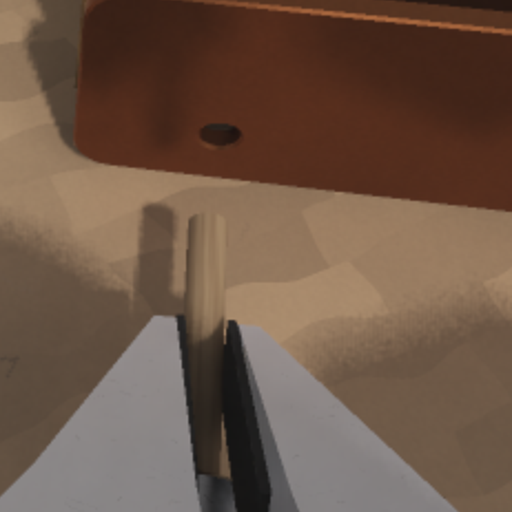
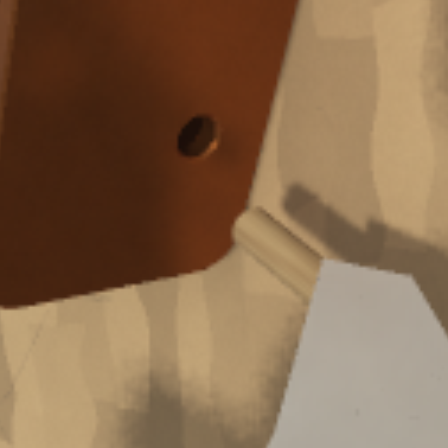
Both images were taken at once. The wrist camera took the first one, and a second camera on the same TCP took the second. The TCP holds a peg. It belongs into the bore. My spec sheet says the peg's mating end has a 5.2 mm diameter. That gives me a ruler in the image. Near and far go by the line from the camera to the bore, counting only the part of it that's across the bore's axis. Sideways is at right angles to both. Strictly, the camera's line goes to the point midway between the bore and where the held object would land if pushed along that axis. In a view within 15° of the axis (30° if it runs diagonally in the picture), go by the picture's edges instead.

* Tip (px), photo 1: [207, 222]
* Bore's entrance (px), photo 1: [219, 136]
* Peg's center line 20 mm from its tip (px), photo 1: [202, 359]
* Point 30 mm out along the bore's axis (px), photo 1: [212, 319]
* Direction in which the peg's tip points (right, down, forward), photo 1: [0.14, -0.83, 0.54]
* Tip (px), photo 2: [249, 226]
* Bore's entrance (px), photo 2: [199, 138]
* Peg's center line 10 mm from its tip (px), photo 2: [301, 269]
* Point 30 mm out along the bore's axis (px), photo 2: [350, 255]
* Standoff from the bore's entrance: 18.2 mm
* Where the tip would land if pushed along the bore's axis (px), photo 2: [163, 155]
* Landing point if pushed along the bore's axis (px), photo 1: [212, 115]

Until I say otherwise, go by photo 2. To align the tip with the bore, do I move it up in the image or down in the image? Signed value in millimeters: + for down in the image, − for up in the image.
-4.6

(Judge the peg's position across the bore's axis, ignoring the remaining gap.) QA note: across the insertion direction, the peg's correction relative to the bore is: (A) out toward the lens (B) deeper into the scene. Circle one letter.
B

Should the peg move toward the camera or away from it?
away

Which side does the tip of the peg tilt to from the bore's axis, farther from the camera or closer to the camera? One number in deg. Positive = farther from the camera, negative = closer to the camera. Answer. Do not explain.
+1
